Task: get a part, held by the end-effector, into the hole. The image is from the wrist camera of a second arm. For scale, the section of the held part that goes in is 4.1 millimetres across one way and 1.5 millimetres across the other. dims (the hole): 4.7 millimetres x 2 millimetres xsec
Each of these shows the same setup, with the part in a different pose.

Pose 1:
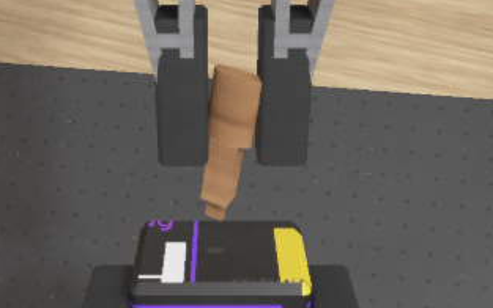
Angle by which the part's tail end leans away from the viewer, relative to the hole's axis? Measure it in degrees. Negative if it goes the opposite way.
-7.0
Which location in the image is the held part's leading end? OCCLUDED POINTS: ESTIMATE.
(214, 216)
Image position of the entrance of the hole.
(217, 250)
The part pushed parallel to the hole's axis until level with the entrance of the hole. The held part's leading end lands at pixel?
(214, 236)
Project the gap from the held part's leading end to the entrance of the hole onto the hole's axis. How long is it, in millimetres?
5.5 mm

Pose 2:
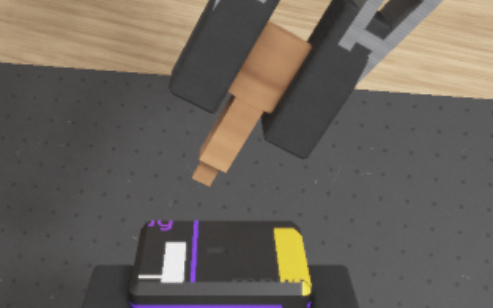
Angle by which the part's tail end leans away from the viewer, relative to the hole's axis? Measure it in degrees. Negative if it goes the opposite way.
-0.9
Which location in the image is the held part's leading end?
(200, 180)
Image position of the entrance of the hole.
(217, 250)
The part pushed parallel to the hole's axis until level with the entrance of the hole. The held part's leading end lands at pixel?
(201, 250)
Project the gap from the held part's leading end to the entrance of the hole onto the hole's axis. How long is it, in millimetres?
17.5 mm

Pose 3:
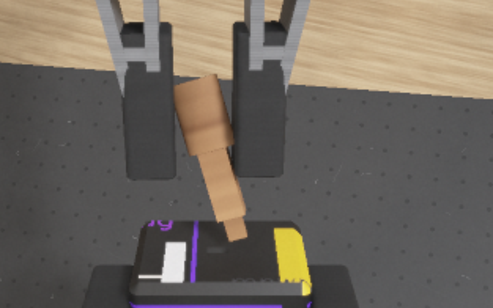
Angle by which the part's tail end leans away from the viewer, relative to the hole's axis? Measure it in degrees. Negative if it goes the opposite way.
+16.8
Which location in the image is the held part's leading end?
(238, 238)
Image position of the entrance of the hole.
(217, 250)
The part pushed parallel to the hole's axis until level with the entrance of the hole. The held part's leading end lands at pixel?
(238, 251)
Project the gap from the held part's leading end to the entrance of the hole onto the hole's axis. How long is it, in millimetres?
3.5 mm

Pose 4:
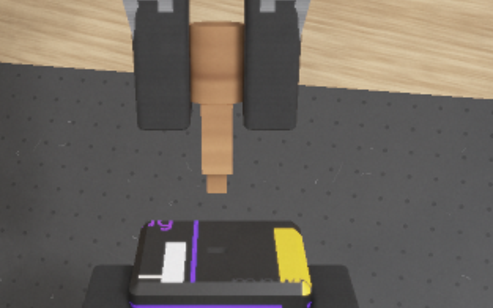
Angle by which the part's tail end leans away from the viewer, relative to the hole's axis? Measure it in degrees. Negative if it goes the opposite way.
0.0
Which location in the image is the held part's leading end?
(217, 191)
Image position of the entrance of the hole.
(217, 250)
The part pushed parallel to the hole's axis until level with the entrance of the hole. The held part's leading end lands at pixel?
(217, 250)
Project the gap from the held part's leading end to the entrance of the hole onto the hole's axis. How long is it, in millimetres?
14.9 mm

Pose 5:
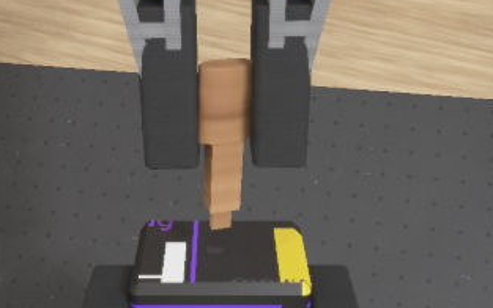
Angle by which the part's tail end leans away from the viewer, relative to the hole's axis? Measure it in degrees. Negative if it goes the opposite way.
-3.1
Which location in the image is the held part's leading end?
(220, 226)
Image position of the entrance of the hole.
(217, 250)
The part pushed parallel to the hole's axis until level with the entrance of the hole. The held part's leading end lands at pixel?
(220, 267)
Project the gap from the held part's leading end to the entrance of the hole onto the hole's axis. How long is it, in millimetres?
10.3 mm

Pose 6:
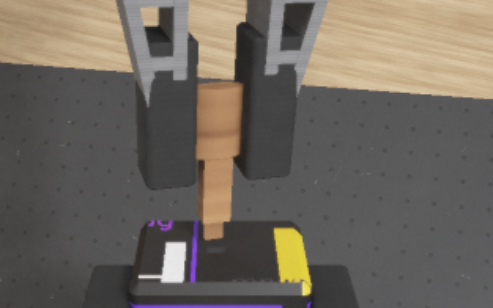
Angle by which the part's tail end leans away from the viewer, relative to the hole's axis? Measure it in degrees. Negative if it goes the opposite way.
0.0
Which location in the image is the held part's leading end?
(212, 237)
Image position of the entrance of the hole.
(217, 250)
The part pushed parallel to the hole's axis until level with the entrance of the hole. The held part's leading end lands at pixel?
(212, 244)
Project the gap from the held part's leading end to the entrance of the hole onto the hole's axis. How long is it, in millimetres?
2.0 mm

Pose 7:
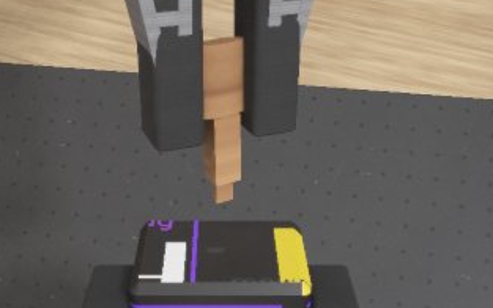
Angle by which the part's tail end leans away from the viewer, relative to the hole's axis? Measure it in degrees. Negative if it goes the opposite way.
+1.1
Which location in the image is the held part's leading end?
(223, 200)
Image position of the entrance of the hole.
(217, 250)
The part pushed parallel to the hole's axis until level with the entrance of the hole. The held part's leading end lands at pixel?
(223, 238)
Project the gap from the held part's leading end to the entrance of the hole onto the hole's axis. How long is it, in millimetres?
10.1 mm

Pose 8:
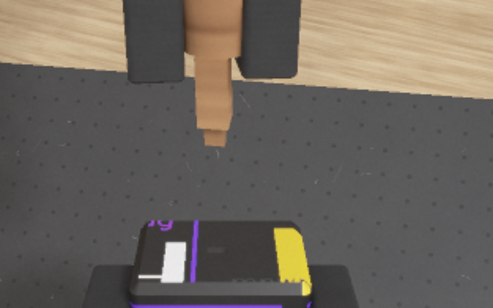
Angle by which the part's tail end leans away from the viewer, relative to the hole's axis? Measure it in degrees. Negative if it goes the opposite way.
-11.2
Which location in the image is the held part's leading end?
(215, 143)
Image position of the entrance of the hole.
(217, 250)
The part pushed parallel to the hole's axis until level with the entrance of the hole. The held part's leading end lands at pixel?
(215, 253)
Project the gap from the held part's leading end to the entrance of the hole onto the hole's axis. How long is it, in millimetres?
26.5 mm
